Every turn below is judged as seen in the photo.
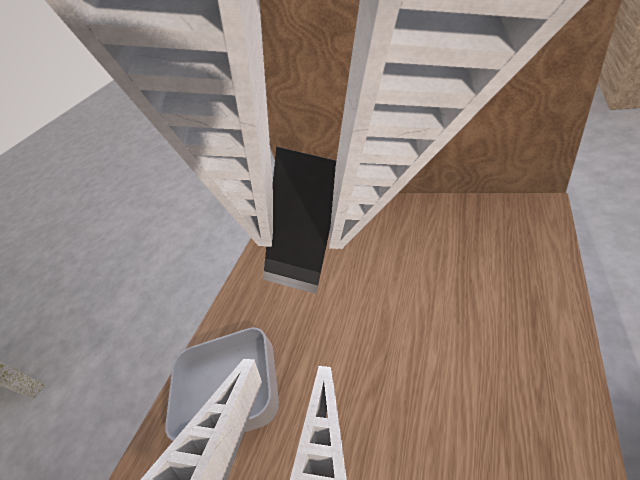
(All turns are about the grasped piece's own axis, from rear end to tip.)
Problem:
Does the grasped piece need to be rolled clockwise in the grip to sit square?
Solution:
No
